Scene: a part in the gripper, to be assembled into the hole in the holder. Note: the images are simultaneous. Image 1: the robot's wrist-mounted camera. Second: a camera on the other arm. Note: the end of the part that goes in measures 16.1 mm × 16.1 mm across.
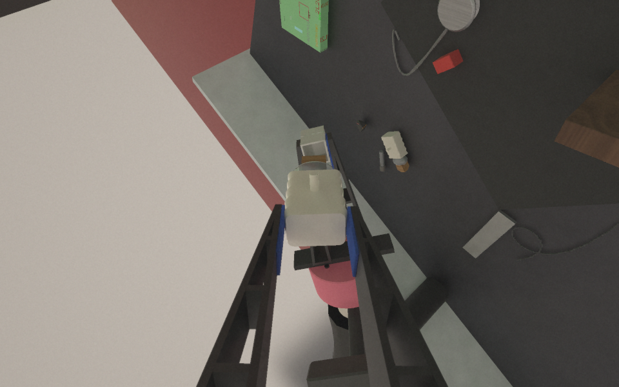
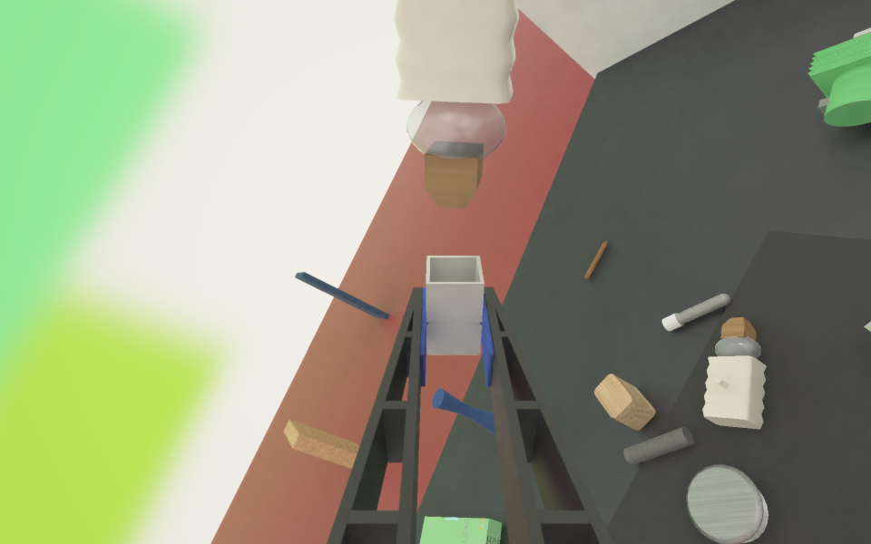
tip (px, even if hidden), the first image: (313, 161)
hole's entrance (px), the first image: (315, 153)
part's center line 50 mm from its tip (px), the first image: (315, 200)
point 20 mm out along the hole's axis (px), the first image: (315, 165)
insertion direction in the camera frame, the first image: [0.00, -0.52, 0.85]
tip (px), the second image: (454, 202)
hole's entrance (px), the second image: (454, 269)
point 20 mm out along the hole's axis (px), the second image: (455, 215)
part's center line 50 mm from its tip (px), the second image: (457, 32)
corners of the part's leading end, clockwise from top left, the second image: (443, 196), (469, 198), (465, 208), (438, 206)
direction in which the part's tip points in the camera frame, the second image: [0.00, 0.86, 0.51]
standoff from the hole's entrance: 22.8 mm
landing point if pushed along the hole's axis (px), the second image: (452, 262)
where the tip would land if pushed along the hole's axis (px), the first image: (313, 148)
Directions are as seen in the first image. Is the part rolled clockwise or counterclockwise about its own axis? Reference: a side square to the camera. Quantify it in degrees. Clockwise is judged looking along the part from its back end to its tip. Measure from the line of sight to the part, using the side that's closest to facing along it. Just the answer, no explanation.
counterclockwise, 1°
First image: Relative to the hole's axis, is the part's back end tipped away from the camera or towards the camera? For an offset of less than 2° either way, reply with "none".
none
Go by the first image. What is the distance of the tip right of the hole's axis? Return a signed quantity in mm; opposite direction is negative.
-1.2
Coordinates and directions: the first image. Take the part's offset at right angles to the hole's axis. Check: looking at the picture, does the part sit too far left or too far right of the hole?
Too far left
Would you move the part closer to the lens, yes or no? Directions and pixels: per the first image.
No
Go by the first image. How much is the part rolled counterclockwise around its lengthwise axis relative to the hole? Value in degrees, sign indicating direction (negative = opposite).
-11
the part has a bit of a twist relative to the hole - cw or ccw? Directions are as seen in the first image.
cw
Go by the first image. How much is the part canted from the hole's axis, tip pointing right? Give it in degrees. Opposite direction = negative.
0
